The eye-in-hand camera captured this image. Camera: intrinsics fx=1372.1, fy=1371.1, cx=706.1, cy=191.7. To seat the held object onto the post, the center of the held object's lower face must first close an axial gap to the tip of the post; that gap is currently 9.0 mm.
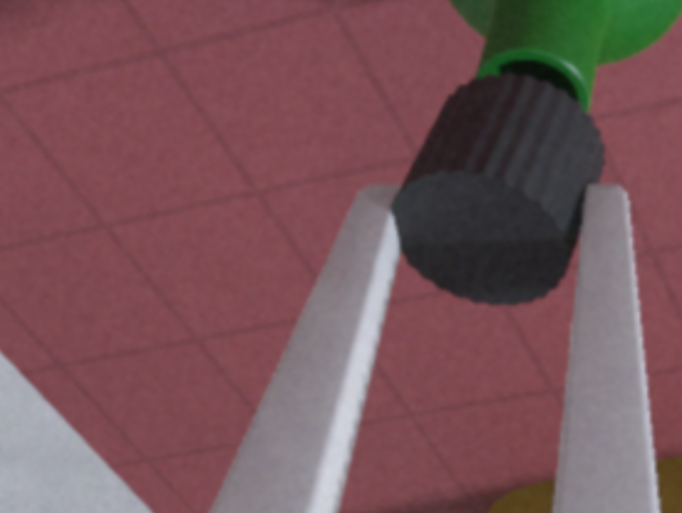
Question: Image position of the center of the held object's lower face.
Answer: [522, 142]
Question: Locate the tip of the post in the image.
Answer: [530, 98]
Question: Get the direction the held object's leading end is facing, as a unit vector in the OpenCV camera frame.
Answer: [0.18, -0.66, 0.73]
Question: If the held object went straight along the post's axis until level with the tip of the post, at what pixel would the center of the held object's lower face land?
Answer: [532, 96]
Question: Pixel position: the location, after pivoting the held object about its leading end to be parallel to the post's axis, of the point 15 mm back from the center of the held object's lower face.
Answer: [502, 227]
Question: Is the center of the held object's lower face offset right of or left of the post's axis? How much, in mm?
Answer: Right, 0.2 mm
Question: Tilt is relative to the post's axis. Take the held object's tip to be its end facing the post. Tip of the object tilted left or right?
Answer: Right
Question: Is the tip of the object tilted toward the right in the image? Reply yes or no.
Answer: yes
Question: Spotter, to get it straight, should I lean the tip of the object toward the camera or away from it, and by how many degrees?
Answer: Away from the camera, 2°
